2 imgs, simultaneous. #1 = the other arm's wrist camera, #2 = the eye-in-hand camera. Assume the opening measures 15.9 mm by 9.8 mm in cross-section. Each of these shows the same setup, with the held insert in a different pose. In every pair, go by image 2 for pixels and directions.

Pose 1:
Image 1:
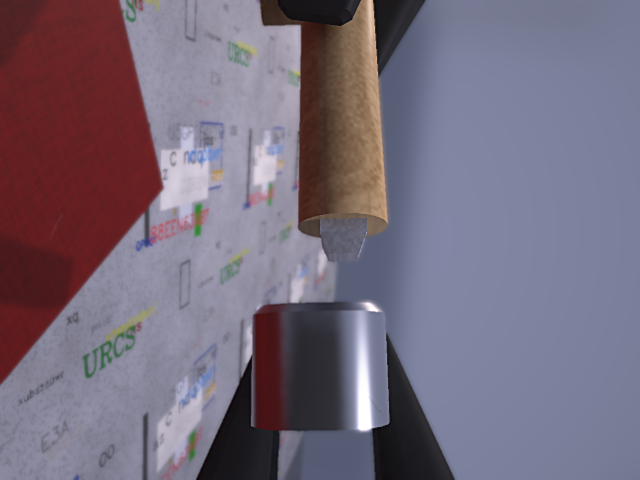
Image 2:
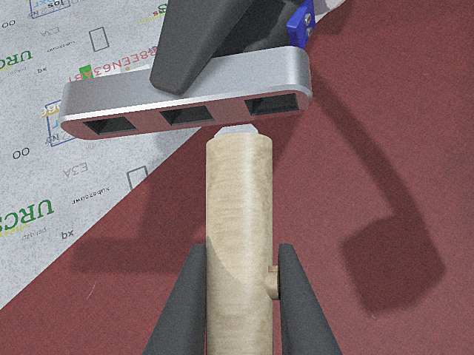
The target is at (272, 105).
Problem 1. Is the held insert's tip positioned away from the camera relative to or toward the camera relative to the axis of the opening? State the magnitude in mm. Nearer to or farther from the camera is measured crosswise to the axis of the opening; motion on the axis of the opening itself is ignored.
2 mm toward
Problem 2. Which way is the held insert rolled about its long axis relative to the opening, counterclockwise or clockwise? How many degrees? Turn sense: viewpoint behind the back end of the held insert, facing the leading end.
0°
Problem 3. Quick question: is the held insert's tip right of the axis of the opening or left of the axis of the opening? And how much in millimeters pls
11 mm left
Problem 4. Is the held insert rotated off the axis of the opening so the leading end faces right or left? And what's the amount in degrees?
0°
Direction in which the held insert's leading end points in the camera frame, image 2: [0.00, -0.93, 0.37]

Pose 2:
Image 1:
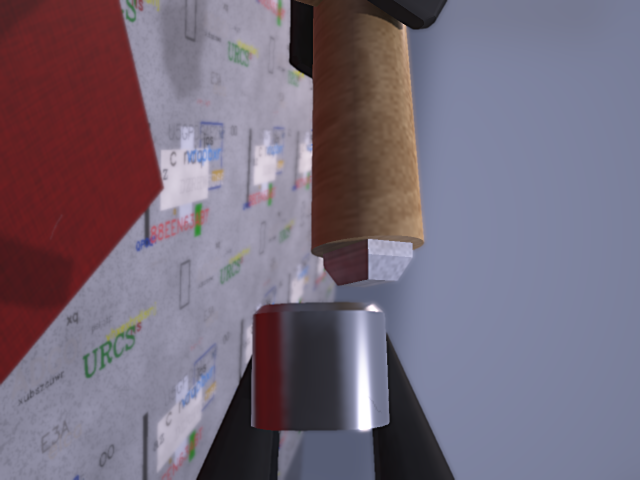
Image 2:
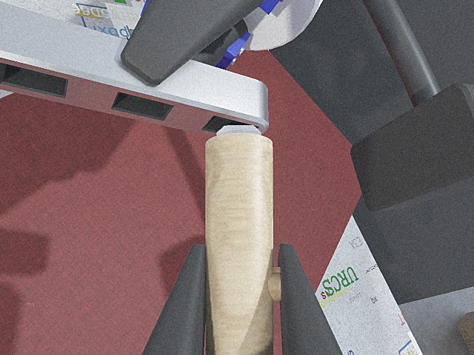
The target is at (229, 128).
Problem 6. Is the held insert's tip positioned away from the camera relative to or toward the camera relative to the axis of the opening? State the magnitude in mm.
6 mm toward
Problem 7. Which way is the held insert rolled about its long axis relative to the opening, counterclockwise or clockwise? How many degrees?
29° counterclockwise
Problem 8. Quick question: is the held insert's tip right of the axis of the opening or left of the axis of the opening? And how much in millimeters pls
3 mm right
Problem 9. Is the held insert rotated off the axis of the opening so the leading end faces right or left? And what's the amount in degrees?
0°
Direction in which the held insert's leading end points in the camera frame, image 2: [0.00, -0.93, 0.37]

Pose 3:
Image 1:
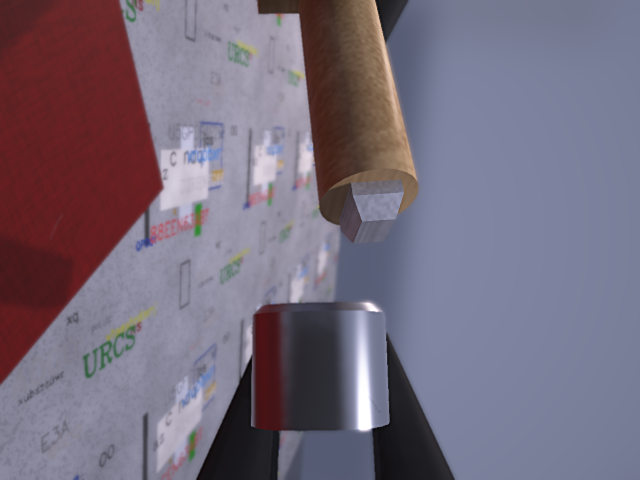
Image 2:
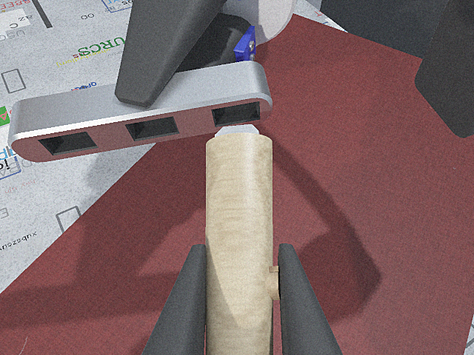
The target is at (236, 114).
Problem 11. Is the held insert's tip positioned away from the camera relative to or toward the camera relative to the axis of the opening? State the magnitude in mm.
8 mm toward
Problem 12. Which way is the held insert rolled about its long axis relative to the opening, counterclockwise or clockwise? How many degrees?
8° counterclockwise
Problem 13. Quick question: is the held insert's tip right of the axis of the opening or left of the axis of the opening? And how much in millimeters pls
0 mm
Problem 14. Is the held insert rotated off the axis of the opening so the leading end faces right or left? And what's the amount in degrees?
10° right
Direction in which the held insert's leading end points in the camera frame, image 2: [0.00, -0.93, 0.37]

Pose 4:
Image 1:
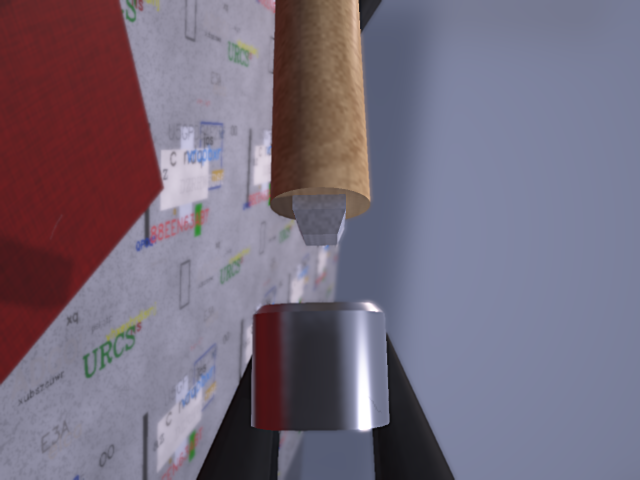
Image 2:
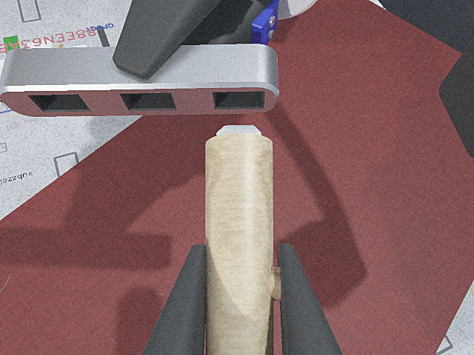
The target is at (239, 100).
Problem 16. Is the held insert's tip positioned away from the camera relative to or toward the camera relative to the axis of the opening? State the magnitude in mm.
0 mm
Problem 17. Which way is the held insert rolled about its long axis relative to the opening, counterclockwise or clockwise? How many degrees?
0°
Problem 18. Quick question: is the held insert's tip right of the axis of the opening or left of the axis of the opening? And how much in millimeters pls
0 mm
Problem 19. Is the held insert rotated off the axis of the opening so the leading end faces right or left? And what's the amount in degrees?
0°
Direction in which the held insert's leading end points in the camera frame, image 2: [0.00, -0.93, 0.37]

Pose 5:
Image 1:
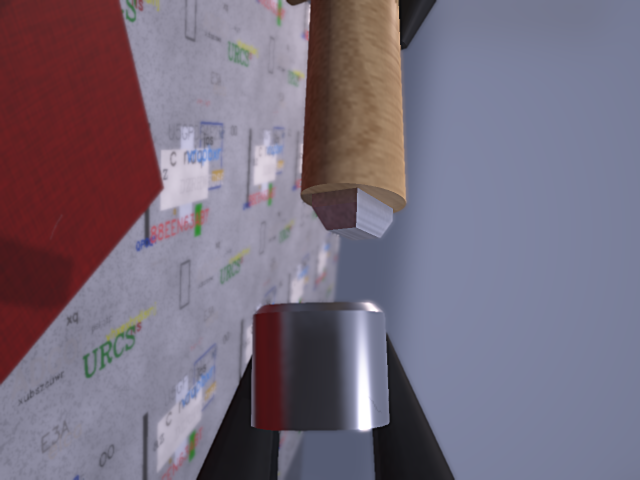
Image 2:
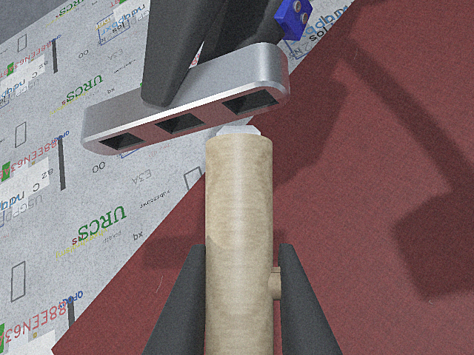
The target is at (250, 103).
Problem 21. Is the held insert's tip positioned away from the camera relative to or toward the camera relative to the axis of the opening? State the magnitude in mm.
4 mm toward
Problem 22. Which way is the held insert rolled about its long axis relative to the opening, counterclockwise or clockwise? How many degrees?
28° clockwise
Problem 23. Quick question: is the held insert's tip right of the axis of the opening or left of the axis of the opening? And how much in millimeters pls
4 mm left
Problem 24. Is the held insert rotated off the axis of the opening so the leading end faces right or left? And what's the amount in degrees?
1° right
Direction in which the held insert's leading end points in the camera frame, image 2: [0.00, -0.93, 0.37]

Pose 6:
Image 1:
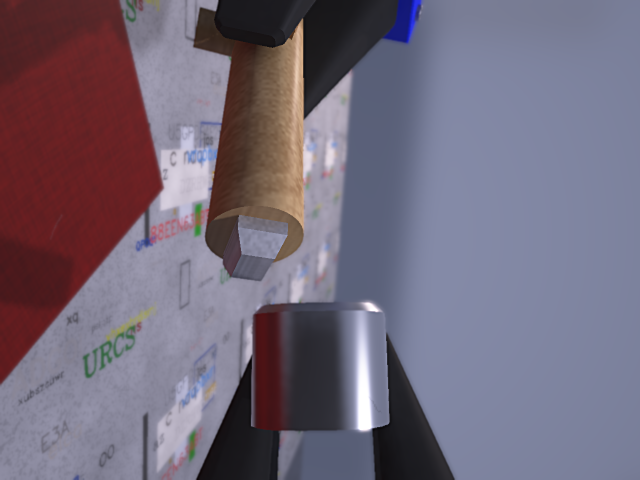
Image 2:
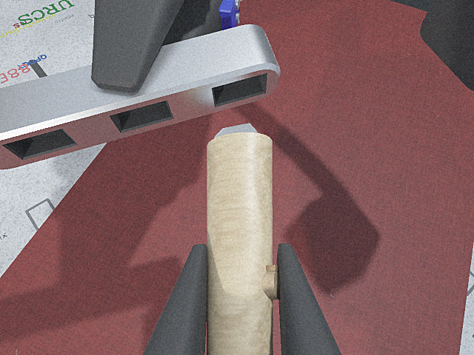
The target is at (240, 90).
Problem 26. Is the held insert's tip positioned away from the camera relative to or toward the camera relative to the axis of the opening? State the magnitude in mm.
11 mm away
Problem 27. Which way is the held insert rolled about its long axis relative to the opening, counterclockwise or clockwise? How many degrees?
20° counterclockwise
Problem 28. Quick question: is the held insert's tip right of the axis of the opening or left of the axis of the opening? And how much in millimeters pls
4 mm left
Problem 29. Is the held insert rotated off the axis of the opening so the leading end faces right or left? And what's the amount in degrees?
16° right
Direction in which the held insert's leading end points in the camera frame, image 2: [0.00, -0.93, 0.37]
